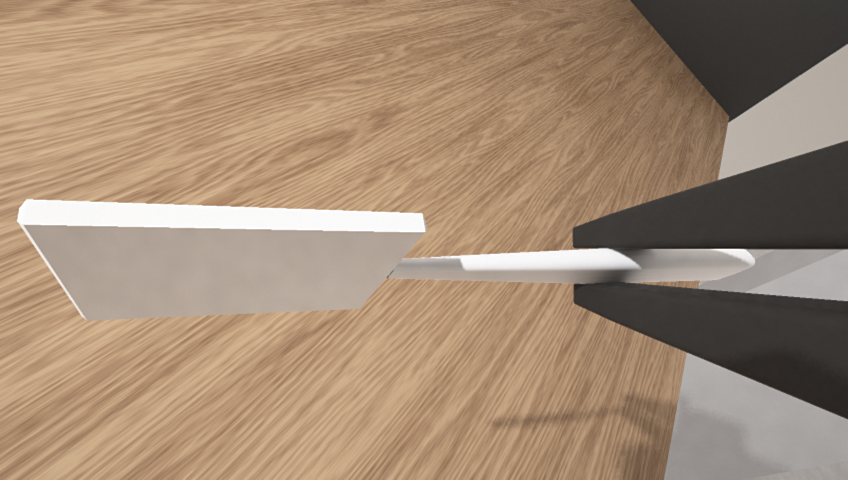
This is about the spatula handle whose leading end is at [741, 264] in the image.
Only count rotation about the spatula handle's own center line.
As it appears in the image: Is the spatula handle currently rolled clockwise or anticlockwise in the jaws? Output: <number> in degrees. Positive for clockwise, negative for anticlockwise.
-23.8
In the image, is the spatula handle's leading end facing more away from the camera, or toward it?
away
